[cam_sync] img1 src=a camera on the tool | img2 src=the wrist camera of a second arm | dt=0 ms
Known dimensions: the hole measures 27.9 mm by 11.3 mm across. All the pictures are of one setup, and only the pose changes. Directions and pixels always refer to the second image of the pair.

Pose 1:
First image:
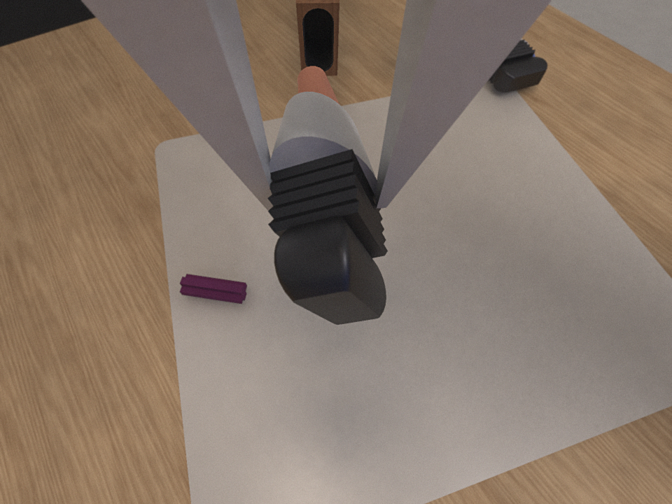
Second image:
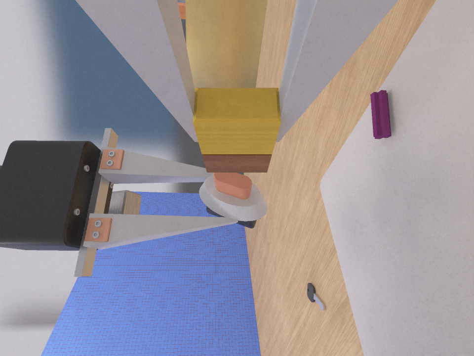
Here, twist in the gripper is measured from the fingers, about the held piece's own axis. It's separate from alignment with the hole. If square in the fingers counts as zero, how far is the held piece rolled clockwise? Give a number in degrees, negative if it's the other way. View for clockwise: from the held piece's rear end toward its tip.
-19
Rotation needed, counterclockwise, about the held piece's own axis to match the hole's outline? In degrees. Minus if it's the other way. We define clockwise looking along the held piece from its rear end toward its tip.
-20
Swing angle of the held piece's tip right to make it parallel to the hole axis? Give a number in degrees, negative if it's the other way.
-1
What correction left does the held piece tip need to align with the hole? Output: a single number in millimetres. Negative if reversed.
-2.9
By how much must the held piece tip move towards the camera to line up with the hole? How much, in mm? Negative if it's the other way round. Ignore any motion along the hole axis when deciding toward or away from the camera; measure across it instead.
+0.2
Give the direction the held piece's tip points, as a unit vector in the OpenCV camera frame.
[0.01, -0.40, -0.92]

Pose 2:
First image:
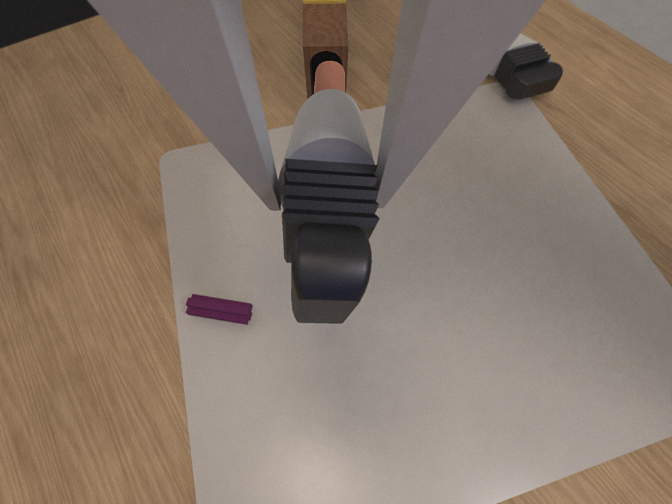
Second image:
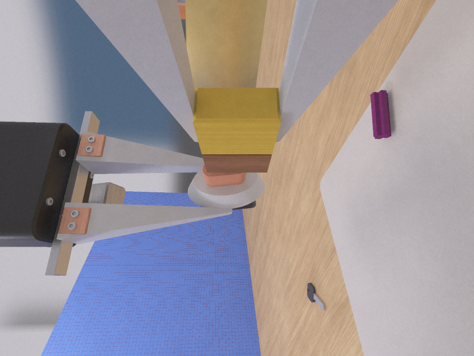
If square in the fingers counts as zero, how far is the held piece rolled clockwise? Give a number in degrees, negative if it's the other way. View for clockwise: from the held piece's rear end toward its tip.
+6
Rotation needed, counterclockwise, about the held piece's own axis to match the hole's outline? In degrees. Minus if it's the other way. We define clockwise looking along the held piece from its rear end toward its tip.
+6
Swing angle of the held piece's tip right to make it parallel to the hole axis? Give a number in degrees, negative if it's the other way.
0
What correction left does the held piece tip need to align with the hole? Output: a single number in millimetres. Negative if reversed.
-7.6
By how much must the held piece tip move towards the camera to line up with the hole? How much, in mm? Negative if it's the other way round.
0.0
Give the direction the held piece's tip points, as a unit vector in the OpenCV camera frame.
[0.00, -0.32, -0.95]
